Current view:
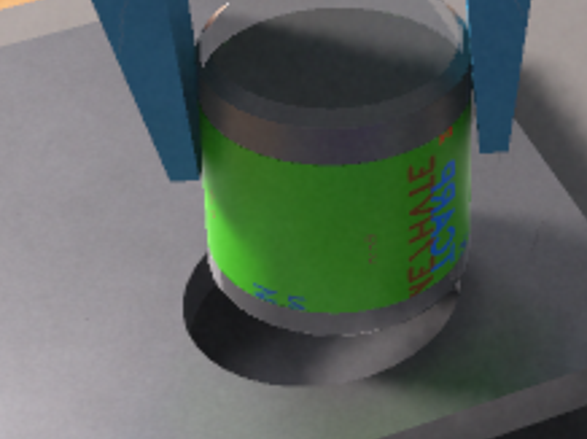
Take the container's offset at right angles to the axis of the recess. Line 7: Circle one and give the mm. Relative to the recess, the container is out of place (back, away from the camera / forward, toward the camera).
Back, away from the camera, 2 mm
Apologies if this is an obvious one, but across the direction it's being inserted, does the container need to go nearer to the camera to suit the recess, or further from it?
nearer
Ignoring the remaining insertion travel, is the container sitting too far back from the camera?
Yes.
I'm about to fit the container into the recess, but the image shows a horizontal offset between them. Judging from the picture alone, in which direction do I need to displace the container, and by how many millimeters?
Left, 3 mm.
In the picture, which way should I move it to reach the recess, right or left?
left
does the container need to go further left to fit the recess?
yes
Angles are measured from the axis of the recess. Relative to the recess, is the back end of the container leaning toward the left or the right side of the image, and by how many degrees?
Toward the right side, 5 degrees
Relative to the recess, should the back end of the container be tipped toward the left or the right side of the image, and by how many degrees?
Toward the left side, 5 degrees
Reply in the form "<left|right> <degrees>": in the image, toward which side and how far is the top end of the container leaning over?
right 5
